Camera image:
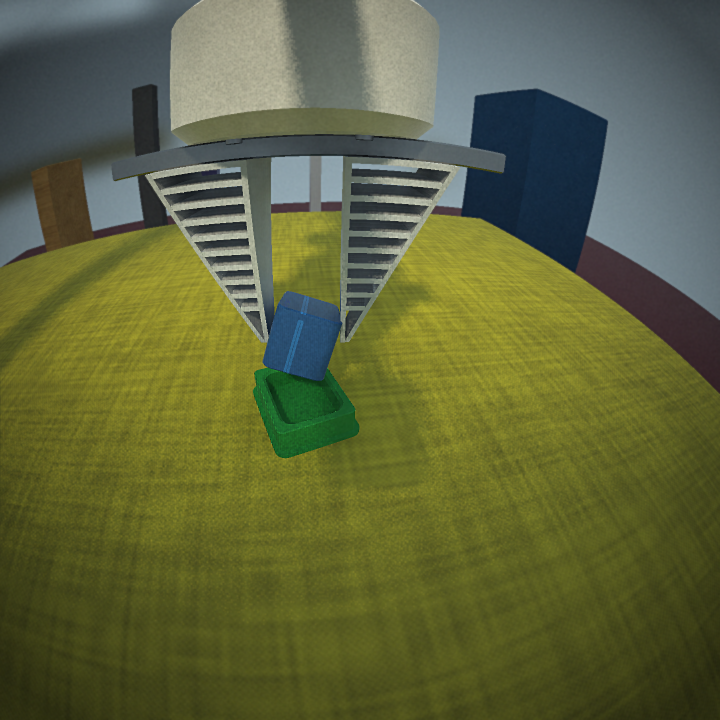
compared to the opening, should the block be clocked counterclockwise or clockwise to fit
counterclockwise

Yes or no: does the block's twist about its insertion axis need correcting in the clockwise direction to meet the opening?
No

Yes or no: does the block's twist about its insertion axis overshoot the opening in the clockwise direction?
Yes

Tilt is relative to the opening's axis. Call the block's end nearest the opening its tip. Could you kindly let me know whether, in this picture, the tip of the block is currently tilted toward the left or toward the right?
The tip is tilted toward the left.

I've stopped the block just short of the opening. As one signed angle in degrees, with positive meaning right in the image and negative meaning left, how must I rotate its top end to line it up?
-20°

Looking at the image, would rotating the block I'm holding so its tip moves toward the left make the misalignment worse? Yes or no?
Yes

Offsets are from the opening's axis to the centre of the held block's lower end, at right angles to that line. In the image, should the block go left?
No

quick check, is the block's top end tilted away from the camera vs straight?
yes

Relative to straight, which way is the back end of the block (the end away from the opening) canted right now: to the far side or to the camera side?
Far side

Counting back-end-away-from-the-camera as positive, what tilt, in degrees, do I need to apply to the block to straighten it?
-14 degrees
